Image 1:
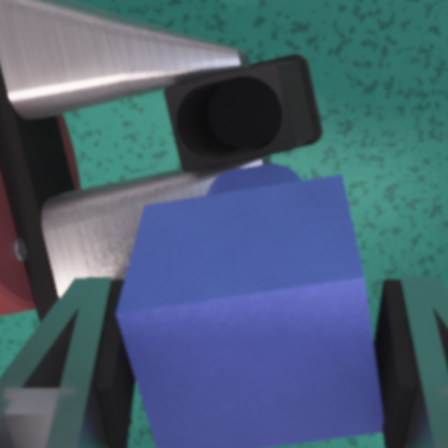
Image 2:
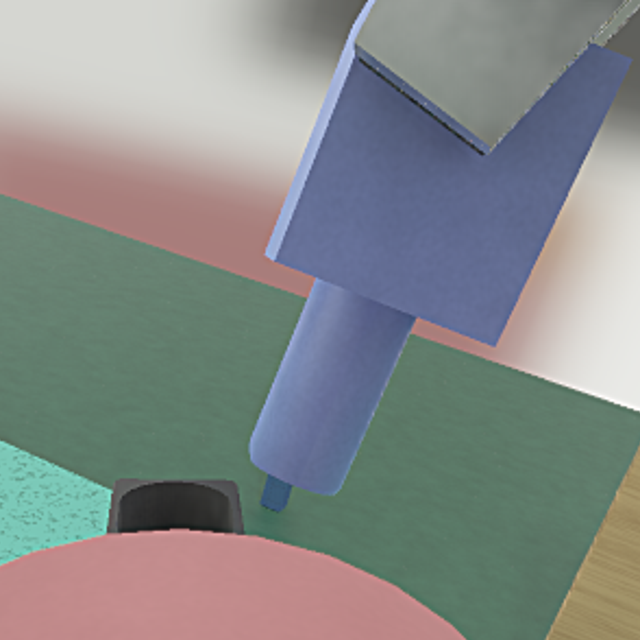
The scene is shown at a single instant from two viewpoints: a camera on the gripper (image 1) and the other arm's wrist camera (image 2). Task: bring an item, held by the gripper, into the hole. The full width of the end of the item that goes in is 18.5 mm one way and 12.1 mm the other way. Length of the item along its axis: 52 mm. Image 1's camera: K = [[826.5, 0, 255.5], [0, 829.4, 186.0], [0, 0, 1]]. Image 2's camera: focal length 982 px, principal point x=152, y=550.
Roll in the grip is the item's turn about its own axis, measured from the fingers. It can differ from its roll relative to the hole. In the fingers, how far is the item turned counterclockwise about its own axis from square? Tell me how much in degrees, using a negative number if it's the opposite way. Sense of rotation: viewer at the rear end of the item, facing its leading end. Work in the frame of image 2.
9.9
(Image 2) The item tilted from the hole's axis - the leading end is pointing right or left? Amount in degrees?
left, 19.1°
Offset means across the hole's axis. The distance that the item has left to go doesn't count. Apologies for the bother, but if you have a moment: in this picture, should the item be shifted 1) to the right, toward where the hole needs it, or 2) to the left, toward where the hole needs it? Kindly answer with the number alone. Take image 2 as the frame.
2
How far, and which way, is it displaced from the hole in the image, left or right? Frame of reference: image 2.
14.5 mm right
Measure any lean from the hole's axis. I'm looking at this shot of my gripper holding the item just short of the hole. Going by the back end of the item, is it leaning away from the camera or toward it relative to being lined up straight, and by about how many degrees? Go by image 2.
Away from the camera, 9.3°
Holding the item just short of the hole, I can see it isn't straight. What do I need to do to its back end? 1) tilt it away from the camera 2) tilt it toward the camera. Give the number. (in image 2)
2
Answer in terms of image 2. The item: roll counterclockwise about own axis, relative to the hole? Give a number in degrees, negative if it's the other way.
-4.9
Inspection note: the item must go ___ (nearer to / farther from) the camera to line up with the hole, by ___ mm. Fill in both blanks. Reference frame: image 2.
Nearer to, 4.3 mm
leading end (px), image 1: x=256, y=194
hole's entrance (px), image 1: x=228, y=118
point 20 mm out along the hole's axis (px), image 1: x=200, y=126
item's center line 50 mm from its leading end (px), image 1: x=256, y=363
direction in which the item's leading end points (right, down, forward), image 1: [0.00, -0.44, 0.90]
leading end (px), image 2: x=291, y=469
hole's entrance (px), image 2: x=175, y=514
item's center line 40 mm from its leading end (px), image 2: x=426, y=152
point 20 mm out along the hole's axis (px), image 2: x=178, y=360
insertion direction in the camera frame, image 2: [-0.01, 0.89, 0.45]
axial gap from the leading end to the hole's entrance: 5.0 mm
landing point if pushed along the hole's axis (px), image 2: x=289, y=505
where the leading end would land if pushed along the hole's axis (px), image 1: x=261, y=189
